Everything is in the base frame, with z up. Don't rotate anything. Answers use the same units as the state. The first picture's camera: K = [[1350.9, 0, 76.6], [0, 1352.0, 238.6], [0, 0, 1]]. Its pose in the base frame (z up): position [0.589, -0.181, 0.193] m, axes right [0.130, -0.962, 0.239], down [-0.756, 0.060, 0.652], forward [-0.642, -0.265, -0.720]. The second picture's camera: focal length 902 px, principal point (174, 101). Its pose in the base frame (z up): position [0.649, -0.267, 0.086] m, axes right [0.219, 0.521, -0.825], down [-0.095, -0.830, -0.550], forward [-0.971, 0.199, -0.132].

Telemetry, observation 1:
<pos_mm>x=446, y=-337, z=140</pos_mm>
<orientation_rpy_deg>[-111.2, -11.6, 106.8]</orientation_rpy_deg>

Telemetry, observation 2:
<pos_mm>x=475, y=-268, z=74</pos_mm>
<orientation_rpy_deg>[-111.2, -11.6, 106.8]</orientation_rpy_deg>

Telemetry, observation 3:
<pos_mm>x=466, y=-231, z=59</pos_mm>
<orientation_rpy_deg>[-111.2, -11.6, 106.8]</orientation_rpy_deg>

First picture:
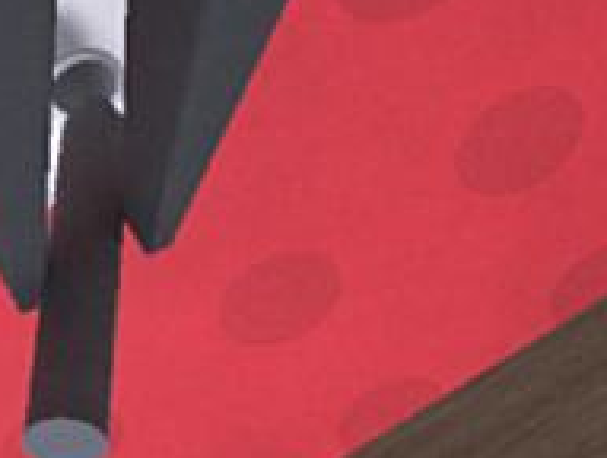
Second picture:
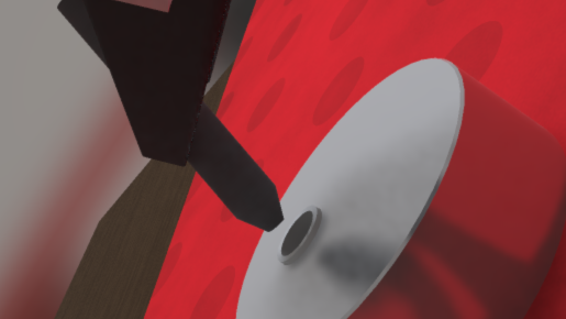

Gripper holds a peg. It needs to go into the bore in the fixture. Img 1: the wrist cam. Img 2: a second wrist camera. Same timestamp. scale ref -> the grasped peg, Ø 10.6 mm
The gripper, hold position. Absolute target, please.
x=466, y=-231, z=59

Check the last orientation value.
[-111.2, -11.6, 106.8]

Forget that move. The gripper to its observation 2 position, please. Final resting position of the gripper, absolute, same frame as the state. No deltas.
x=475, y=-268, z=74

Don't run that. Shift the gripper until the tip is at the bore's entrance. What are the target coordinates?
x=466, y=-230, z=54
